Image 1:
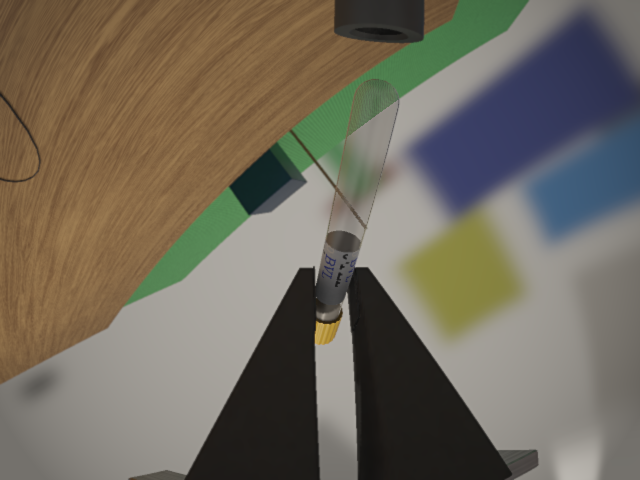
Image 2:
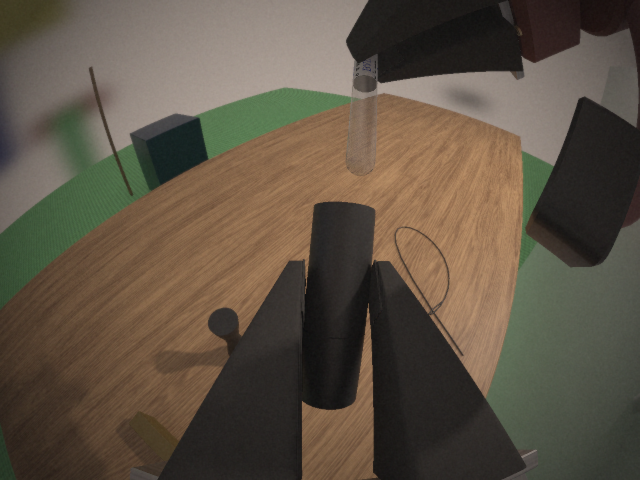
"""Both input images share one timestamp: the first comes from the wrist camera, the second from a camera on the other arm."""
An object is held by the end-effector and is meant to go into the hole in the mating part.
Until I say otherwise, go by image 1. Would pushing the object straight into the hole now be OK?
No. Tilt the object's back end 8° to the right and 2° toward the viewer, pivoting on its tip. Shift the object 0.1 cm to the left and 0.5 cm away from the viewer. Then push it straight in.
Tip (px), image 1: (381, 79)
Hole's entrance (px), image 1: (378, 34)
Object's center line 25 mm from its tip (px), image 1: (358, 180)
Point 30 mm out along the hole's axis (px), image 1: (371, 152)
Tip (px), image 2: (359, 174)
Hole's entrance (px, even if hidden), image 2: (344, 209)
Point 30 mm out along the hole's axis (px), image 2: (350, 129)
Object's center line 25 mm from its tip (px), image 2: (363, 117)
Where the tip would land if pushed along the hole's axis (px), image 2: (357, 208)
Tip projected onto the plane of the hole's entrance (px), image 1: (383, 30)
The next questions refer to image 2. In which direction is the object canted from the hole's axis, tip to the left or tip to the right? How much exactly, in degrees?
1° left
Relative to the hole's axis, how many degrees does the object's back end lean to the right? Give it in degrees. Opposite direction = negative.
1
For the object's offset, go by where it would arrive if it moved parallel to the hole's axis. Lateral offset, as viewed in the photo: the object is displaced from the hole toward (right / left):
Right
